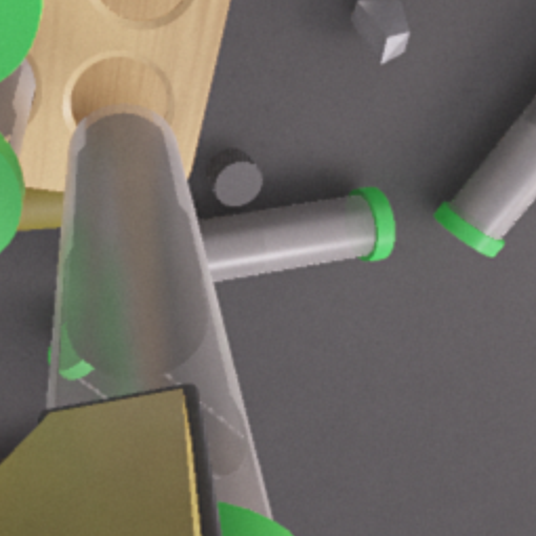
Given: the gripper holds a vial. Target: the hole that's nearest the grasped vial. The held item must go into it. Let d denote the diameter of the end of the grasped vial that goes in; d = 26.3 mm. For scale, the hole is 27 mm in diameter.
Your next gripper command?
It's lined up and straight, so guide it straight in.
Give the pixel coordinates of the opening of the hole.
[119, 107]
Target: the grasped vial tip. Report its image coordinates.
[123, 155]
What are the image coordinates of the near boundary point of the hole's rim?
[115, 58]
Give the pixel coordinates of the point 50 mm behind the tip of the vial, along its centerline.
[132, 268]
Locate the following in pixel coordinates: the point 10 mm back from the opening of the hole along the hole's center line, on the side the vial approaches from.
[120, 120]
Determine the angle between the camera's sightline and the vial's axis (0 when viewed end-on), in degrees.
23.4°
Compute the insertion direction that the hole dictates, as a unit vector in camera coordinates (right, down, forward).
[-0.07, -0.54, 0.84]
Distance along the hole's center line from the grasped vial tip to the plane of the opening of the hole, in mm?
32.5 mm
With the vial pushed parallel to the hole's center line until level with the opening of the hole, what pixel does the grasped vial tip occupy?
[119, 108]
